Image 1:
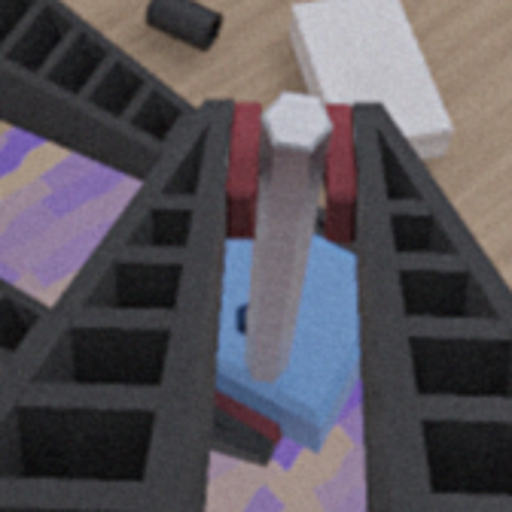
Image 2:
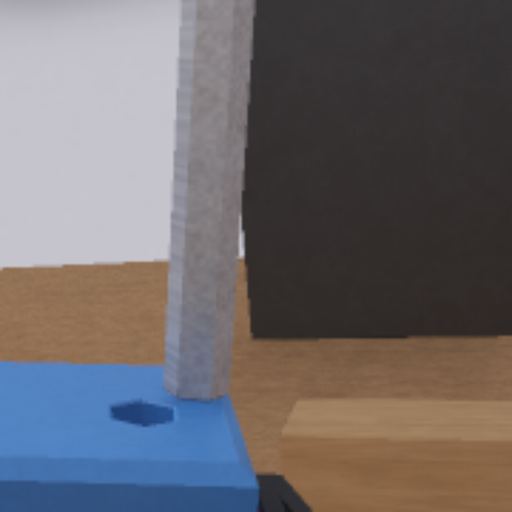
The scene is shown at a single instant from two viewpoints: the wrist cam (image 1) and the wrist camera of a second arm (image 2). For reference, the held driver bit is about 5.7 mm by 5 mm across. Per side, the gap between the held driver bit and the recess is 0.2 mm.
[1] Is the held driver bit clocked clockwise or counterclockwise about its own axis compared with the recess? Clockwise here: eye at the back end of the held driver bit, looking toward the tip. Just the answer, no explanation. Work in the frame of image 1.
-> Counterclockwise

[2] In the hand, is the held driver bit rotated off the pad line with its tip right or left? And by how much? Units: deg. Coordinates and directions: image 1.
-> Left, 3°

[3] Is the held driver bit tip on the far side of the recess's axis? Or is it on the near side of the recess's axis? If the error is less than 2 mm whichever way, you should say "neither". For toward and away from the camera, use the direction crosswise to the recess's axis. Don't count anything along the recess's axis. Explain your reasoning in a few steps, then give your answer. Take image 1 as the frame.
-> Image 1: tip at [266, 363], recess at [256, 319]
Image 2: tip at [195, 394], recess at [143, 412]
Let g be the gap along the axis, d the offset away from image 1's camera, and s the offset to the right in image 1
s ≈ 1.0 mm
In image 1 it looks -5.7 mm out along the axis: 0.33 g + 0.94 d - 0.01 s = -5.7
In image 2 it looks 1.8 mm out along the axis: 0.94 g - 0.2 d + 0.29 s = 1.8
Solving: g = 0.3 mm, d = -6.2 mm
Final answer: Near side

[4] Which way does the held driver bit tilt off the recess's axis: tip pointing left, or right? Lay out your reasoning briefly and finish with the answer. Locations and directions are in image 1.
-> Tip at [266, 363]
50 mm back along its center line: [285, 213]
If it were straight, that would be at [260, 202]
The difference has a component of 24.5 px right
At about 10.75 px/mm, that's 24.5 / 10.75 = 2.3 mm
Its back end leans asin(2.3 / 50) = 3° that way, so its tip points left
Final answer: Left

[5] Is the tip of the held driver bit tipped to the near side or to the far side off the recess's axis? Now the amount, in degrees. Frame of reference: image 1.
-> Far side, 1°

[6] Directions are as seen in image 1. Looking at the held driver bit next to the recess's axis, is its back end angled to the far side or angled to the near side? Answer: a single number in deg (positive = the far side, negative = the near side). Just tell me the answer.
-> -1
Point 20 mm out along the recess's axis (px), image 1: [253, 262]
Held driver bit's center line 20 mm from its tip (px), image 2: [208, 160]
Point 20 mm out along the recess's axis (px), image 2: [154, 171]
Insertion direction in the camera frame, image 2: [-0.01, 0.93, 0.36]
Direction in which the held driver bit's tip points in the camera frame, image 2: [-0.01, 0.95, 0.31]
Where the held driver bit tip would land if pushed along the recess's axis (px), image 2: [195, 397]
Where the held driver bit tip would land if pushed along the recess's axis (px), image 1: [266, 364]
